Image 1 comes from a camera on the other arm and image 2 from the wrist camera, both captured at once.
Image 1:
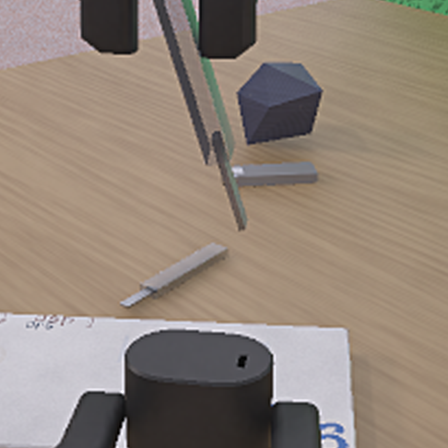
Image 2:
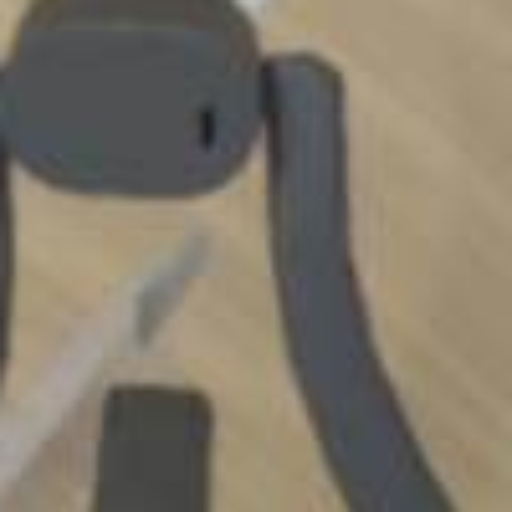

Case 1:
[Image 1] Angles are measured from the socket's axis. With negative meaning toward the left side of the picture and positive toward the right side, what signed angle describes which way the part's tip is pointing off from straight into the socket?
+17°
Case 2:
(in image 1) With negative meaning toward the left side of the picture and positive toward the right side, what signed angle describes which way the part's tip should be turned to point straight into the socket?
-17°
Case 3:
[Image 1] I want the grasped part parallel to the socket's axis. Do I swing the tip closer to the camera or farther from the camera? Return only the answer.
Closer
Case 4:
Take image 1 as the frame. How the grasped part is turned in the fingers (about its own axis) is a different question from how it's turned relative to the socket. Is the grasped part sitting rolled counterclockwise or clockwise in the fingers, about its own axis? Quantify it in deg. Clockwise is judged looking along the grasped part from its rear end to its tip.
Can't tell exactly from this view: somewhere between 19 degrees clockwise and 14 degrees counterclockwise. A closer look or another angle would help.
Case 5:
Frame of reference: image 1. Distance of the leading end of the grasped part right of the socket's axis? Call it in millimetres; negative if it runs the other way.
-0.2
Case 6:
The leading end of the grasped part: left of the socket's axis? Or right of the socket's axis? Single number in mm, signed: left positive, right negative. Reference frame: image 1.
0.2
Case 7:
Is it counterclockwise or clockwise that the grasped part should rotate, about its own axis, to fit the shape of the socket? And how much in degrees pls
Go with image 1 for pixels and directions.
Unclear from this view: somewhere between 17 degrees clockwise and 16 degrees counterclockwise. A closer look or another angle would help.
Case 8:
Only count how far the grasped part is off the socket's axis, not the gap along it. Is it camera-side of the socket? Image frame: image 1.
Yes.
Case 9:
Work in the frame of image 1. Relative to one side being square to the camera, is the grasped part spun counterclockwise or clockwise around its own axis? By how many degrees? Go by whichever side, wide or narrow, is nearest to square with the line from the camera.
Hard to tell from this view: probably between 25 degrees clockwise and 19 degrees counterclockwise. A closer look or another angle would help.
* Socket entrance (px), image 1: (242, 361)
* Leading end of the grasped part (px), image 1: (243, 225)
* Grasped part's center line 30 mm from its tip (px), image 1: (184, 37)
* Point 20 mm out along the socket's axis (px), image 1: (244, 246)
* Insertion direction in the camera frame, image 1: [-0.01, 0.93, 0.36]
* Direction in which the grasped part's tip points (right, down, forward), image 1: [0.28, 0.89, 0.37]
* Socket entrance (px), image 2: (207, 127)
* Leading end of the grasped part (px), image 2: (201, 242)
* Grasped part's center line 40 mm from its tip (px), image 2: (15, 491)
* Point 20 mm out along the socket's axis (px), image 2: (203, 209)
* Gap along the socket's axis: 24.0 mm
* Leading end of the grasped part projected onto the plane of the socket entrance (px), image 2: (206, 141)
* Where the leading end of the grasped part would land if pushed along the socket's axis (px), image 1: (240, 365)
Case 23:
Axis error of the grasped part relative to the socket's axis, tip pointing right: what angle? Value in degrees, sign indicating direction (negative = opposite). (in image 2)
17
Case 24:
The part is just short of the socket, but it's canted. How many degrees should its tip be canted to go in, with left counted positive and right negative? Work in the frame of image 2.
+17°
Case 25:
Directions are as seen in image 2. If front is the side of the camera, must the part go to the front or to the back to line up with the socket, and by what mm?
To the front, 1.3 mm.
